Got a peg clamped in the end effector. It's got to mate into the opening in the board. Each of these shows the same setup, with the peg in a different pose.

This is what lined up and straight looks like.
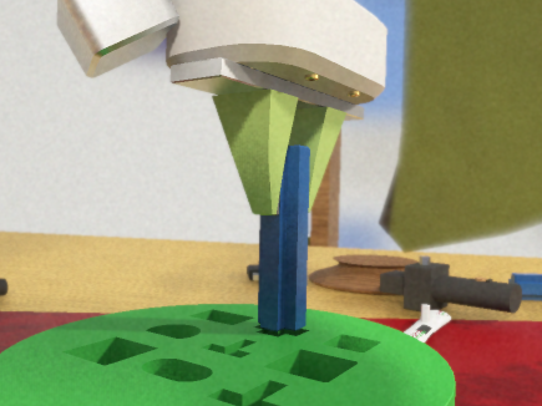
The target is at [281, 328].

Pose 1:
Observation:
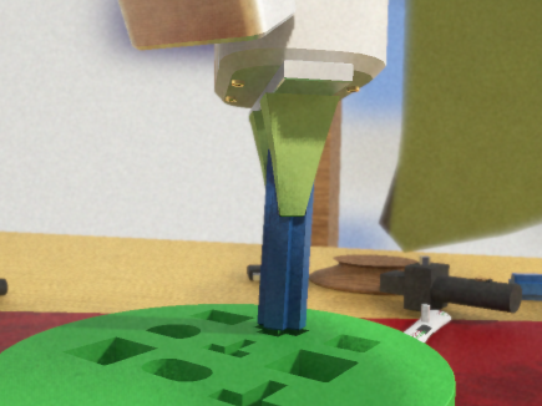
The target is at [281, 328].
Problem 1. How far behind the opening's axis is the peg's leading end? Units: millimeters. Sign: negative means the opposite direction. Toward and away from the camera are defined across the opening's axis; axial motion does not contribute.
0.0
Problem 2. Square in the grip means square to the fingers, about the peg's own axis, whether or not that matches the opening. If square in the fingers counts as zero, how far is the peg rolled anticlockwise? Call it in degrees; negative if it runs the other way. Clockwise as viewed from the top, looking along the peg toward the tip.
-30.7
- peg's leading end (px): [281, 326]

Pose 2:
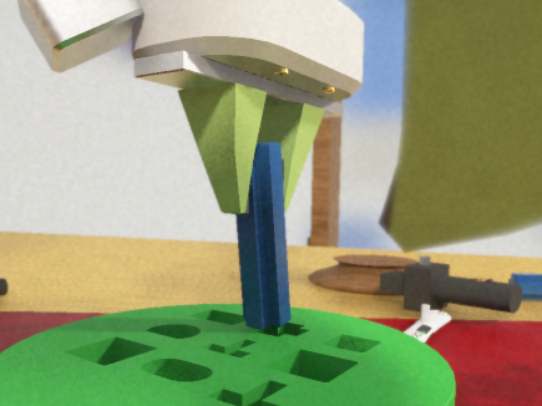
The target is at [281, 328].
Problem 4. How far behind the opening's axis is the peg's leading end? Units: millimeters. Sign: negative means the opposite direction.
2.7
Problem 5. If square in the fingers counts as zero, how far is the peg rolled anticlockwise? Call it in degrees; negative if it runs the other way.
0.0
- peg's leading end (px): [267, 321]

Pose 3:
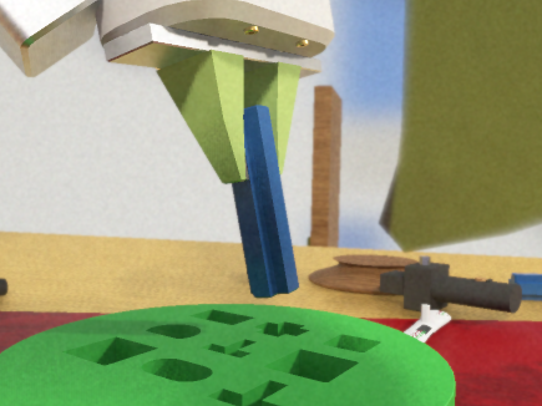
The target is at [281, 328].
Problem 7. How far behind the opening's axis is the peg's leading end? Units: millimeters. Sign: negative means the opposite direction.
-4.3
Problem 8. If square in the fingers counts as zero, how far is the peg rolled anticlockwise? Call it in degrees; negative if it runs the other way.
0.0
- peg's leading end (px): [275, 292]

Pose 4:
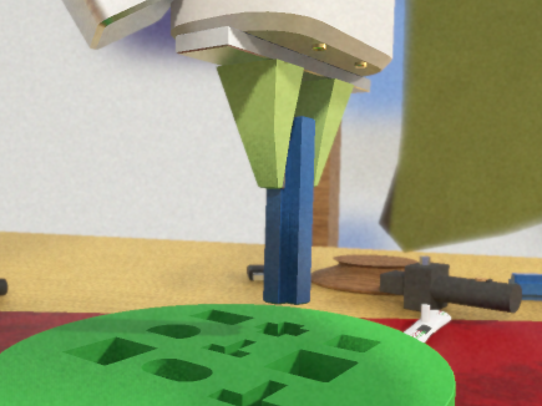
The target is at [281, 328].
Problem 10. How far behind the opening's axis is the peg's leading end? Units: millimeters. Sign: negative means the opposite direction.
-3.7
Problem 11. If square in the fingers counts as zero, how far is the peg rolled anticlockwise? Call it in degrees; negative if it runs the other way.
-10.0
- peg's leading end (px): [286, 301]

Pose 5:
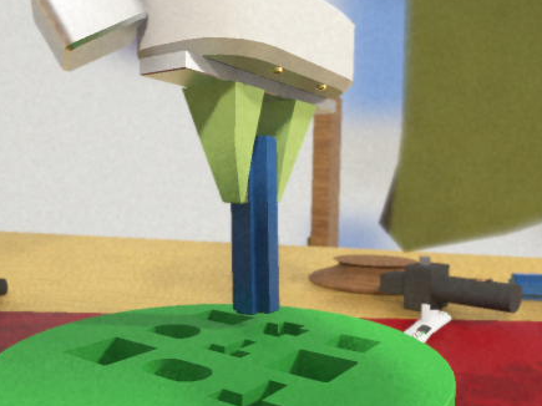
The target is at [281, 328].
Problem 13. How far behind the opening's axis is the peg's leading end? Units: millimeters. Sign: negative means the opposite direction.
7.2
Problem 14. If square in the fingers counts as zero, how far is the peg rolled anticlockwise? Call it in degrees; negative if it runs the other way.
3.6
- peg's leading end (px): [256, 310]

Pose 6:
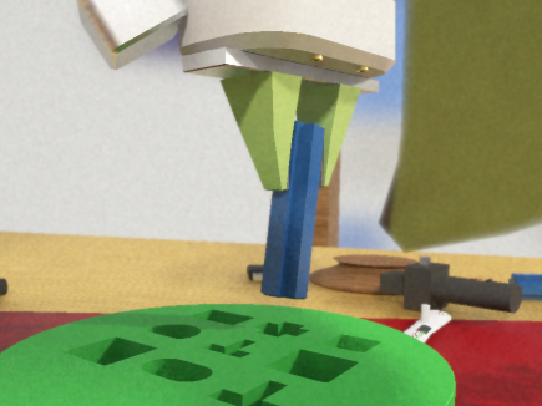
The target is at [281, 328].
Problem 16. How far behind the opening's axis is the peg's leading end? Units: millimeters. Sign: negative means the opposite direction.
4.7
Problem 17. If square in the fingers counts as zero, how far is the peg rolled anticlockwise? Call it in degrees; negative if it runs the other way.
0.1
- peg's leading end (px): [283, 296]

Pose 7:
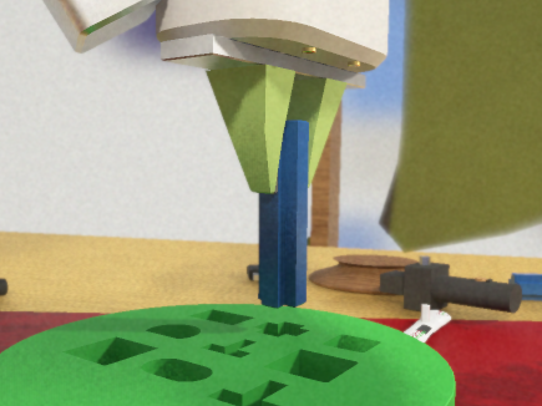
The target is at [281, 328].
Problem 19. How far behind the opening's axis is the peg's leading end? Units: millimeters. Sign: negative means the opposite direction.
0.6
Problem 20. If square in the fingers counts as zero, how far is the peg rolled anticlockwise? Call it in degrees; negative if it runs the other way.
0.0
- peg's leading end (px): [282, 302]
